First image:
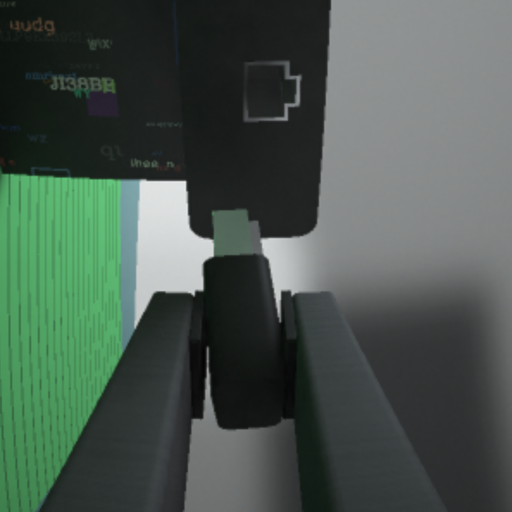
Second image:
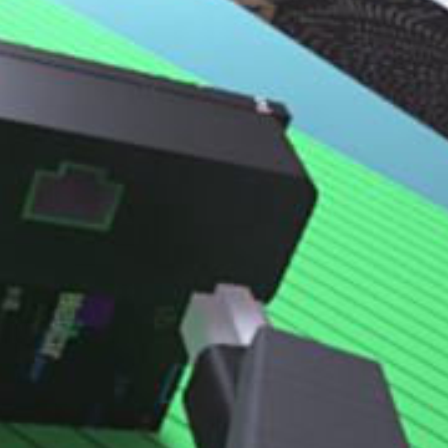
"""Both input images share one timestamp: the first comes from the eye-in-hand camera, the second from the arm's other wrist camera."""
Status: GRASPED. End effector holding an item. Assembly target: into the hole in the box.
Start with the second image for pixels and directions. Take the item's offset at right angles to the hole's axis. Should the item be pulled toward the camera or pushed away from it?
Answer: pulled
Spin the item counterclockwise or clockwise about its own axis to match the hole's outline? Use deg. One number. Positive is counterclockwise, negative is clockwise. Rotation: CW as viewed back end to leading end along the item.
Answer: 0
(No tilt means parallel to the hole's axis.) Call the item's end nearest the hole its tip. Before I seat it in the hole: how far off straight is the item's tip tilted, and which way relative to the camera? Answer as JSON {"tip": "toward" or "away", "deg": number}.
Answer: {"tip": "away", "deg": 3}
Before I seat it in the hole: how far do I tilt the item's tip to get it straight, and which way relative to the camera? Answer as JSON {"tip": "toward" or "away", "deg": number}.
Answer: {"tip": "toward", "deg": 3}
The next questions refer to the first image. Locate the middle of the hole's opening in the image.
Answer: (266,91)
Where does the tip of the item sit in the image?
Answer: (229,230)
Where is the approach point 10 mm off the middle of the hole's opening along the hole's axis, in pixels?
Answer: (269,120)
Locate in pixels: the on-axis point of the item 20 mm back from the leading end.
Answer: (238,306)
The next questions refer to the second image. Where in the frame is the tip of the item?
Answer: (221,314)
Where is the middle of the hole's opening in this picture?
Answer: (73,200)
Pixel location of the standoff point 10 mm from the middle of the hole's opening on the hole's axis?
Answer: (78,238)
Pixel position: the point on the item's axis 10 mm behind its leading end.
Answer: (237,355)
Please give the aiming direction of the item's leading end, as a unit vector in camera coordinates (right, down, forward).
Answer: [-0.29, -0.38, 0.88]
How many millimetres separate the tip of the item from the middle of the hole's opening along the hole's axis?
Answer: 13 mm
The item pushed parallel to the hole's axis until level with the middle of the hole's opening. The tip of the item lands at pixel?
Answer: (204,261)
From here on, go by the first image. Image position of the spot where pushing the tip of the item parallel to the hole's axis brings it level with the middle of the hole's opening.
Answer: (229,188)
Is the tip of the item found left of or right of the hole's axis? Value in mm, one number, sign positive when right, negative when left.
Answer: -8
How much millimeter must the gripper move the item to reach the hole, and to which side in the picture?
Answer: 8 mm to the right
